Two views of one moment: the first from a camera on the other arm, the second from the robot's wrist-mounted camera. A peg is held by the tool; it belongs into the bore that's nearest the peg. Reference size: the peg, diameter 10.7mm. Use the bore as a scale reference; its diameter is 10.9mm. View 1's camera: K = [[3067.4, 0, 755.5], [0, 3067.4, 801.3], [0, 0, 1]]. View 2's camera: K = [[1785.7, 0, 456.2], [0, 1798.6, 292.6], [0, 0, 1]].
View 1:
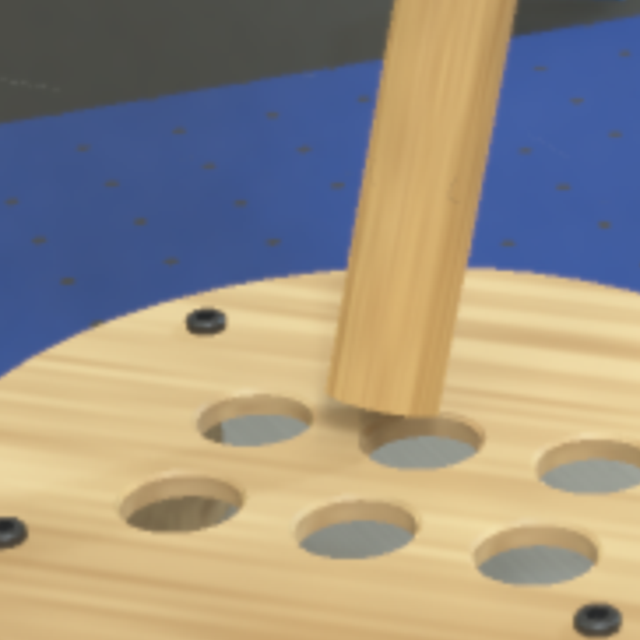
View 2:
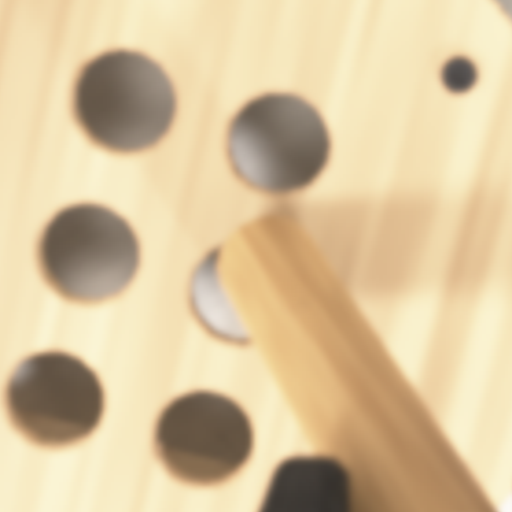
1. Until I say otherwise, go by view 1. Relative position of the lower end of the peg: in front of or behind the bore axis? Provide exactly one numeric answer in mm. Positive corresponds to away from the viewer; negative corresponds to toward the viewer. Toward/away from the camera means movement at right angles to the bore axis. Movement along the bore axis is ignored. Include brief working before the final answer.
View 1: tip at (382, 402), bore at (422, 439)
View 2: tip at (267, 262), bore at (240, 294)
Let g be the gap along the axis, d the offset away from view 1's camera, and s the offset to the right in view 1
s ≈ -3.5 mm
In view 1 it looks 3.6 mm out along the axis: 0.88 g + 0.47 d = 3.6
In view 2 it looks 1.1 mm across the axis (right is positive): 0.83 d + 0.55 s = 1.1
Solving: g = 2.1 mm, d = 3.6 mm
=> 3.6
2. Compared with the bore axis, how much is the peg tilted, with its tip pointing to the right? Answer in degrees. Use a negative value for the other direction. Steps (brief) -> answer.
Tip at (382, 402)
30 mm back along its center line: (441, 78)
If it were straight, that would be at (359, 94)
The difference has a component of 84.0 px to the right
At about 11.32 px/mm, that's 84.0 / 11.32 = 7.4 mm
Its tail end leans asin(7.4 / 30) = 14° that way, so its tip points to the left
=> -14
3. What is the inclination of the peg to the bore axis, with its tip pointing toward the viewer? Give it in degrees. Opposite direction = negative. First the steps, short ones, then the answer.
If it were straight, the peg would be seen about 63° from end-on
It's seen about 81° from end-on
Its tail end leans 81 - 63 = 18° away from the viewer, so its tip points toward the viewer
=> 18
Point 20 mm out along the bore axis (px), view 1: (408, 238)
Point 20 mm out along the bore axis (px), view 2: (218, 341)
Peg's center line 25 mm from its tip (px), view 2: (332, 369)
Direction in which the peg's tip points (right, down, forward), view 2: [-0.33, -0.41, 0.85]
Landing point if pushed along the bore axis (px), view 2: (269, 258)
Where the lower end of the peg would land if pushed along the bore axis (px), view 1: (383, 423)
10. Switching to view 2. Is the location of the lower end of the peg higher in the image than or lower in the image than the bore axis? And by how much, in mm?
3.9 mm higher
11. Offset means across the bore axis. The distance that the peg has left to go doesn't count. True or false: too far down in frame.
False
